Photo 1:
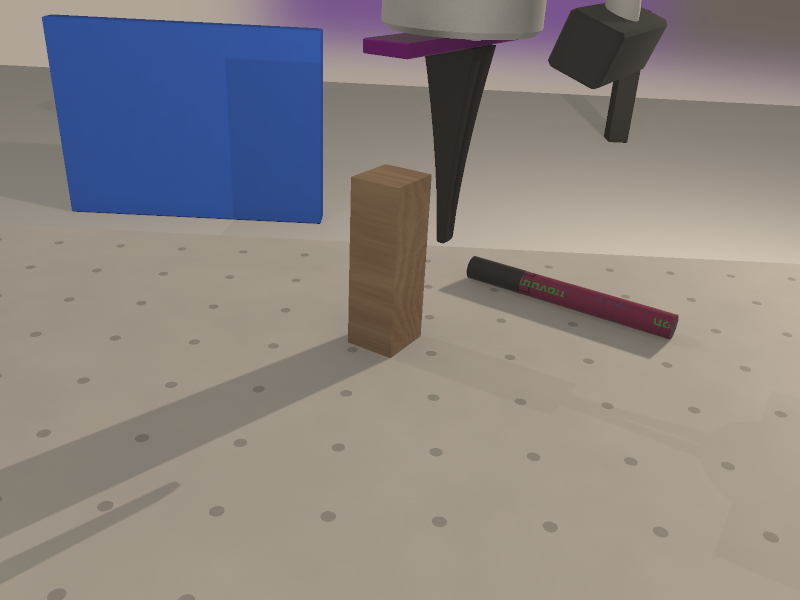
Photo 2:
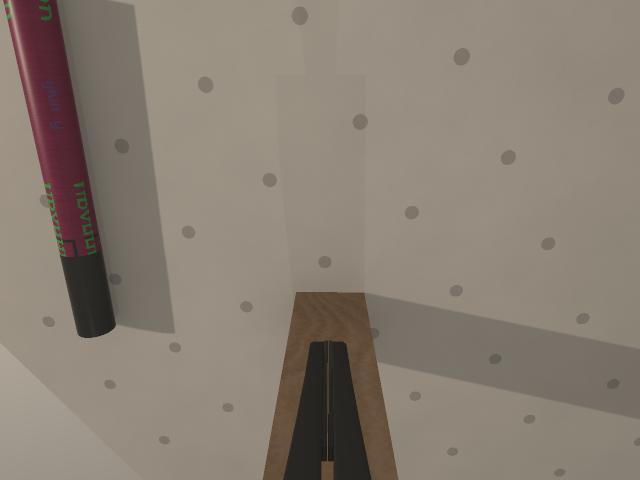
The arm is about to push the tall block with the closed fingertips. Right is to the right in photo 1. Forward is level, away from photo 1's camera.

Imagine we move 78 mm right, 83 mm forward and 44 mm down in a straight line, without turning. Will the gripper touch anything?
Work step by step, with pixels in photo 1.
Path of the gripper's tip: [444, 240] to [550, 261]
Height above the table: 71 mm to 27 mm
Nothing is in the way.
Answer: No.
